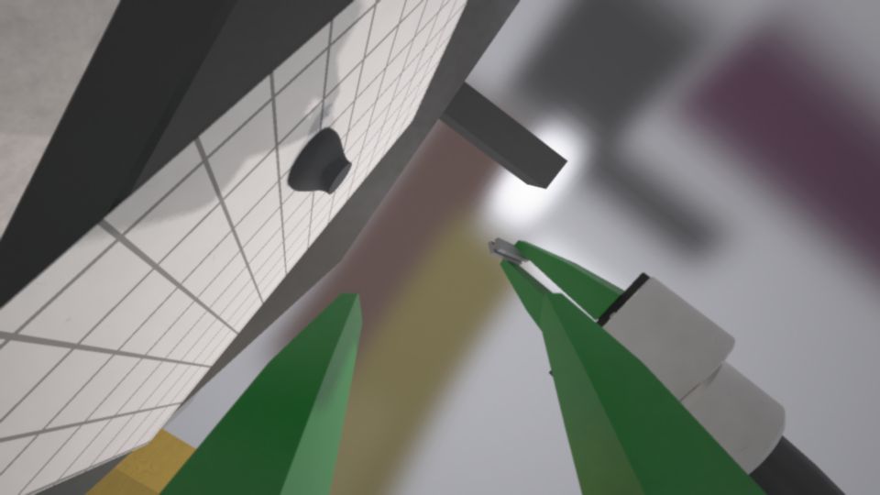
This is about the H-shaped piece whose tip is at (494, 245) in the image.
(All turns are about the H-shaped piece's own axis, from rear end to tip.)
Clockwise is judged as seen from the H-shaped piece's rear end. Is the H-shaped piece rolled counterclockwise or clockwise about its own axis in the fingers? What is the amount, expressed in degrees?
28° counterclockwise
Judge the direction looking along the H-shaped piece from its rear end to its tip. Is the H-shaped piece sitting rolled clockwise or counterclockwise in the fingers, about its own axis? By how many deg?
28° counterclockwise
